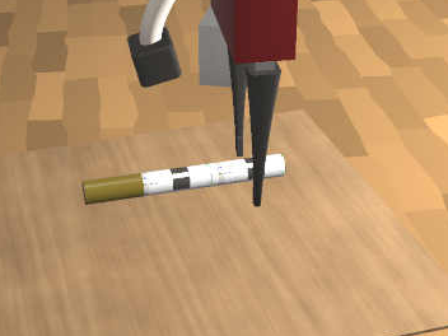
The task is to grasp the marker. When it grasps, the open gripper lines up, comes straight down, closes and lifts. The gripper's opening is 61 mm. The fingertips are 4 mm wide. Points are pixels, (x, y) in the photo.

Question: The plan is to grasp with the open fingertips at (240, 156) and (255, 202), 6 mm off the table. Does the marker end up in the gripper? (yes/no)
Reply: yes
